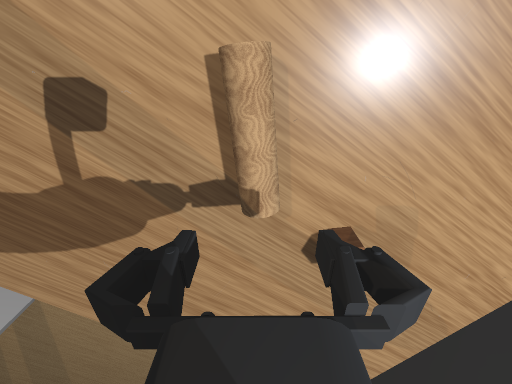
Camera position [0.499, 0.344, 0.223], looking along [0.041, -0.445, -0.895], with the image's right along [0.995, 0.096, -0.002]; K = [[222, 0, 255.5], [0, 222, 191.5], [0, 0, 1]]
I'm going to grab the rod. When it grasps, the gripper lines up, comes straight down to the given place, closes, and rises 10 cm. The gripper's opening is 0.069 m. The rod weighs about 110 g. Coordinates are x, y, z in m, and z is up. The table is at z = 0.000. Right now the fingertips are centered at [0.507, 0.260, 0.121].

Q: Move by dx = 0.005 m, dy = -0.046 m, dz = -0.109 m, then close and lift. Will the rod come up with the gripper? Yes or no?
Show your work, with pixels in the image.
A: Open fingertips: [226, 212] and [288, 212]
Their height above the table: 0.012 m
Way in: clear.
The fingers overlap it by 0.018 m from their tips.
They only catch its edge, so the first finger pushes it aside.
Answer: No

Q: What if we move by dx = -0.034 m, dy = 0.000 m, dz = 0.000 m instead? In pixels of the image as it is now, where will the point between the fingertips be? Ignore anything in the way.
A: [198, 238]

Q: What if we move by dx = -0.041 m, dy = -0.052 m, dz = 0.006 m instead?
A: [187, 307]

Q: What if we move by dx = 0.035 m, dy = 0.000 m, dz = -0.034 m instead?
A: [305, 216]

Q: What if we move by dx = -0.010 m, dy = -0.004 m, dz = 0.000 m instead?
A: [240, 247]

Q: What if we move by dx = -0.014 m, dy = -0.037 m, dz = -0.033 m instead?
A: [234, 251]

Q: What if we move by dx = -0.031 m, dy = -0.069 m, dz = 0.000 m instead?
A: [203, 316]

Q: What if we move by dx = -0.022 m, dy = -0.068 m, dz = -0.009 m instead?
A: [219, 304]

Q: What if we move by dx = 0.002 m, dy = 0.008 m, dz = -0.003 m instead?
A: [261, 229]
